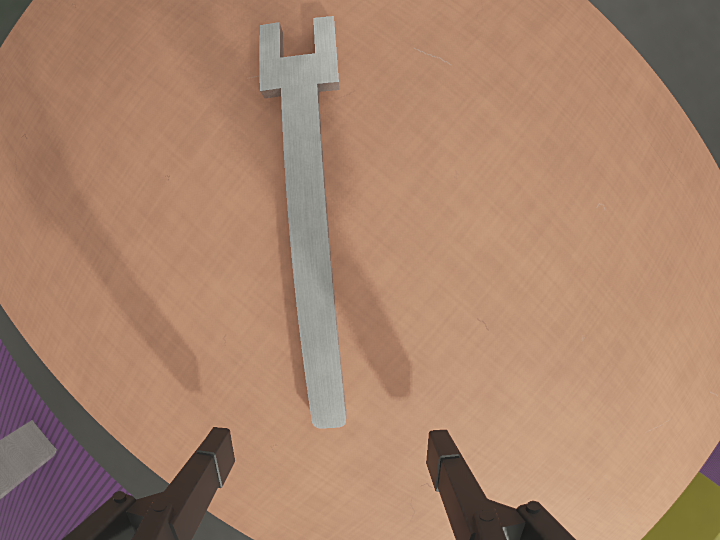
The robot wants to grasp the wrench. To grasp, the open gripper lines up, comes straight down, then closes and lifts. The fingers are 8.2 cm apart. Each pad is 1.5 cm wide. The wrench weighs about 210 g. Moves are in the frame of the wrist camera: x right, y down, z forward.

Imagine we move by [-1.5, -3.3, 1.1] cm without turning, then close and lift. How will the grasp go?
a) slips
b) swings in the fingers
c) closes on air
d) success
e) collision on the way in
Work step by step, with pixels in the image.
Open fingertips: [203, 364] and [390, 368]
Their height above the table: 0.5 cm
Way in: clear.
The fingers overlap it by 0.4 cm from their tips.
Width at the pads: 1.4 cm
Once gripped, the pads press on it head-on.
Weight: about 210 g
Center of mass: [307, 197], 7.1 cm horizontally from the middle of where it's gripped
The pads can hold that.
Answer: d
